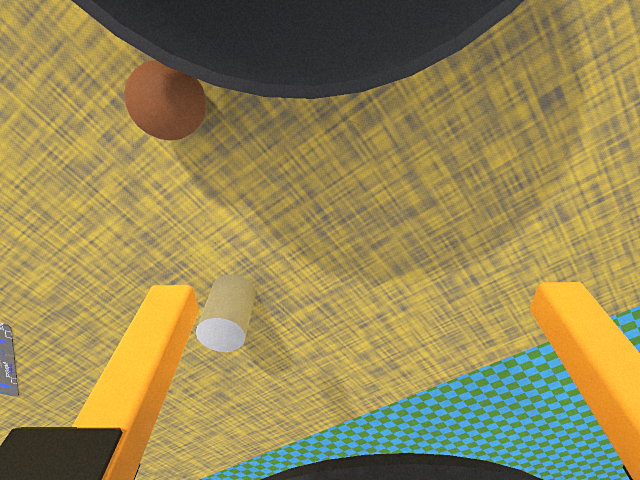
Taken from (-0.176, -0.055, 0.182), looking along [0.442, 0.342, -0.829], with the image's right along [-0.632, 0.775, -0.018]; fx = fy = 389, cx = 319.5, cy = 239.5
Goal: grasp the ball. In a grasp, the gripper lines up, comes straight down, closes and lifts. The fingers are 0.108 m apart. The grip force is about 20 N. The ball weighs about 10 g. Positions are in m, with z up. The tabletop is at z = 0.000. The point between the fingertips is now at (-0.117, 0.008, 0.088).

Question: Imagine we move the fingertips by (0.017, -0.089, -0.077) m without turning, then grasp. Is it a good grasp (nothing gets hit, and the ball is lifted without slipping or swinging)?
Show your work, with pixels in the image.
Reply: Open fingertips: (46, 97) and (295, 92)
Their height above the table: 0.010 m
Way in: clear.
The fingers overlap it by 0.021 m from their tips.
Width at the pads: 0.031 m
Once gripped, the pads press on it head-on.
Weight: about 10 g
Center of mass: (166, 101), 0.001 m horizontally from the middle of where it's gripped
The pads can hold that.
Answer: Yes.

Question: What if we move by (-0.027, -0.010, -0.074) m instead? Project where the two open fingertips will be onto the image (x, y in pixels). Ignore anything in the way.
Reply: (253, 139) and (498, 135)

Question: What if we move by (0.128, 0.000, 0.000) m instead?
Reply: (64, 451) and (291, 452)

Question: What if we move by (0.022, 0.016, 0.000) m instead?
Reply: (205, 351) and (504, 351)

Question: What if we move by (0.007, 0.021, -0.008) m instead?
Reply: (244, 320) and (538, 319)

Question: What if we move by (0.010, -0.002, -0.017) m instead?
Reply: (192, 278) and (485, 276)

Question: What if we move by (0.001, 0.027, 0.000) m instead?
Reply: (262, 336) and (574, 335)
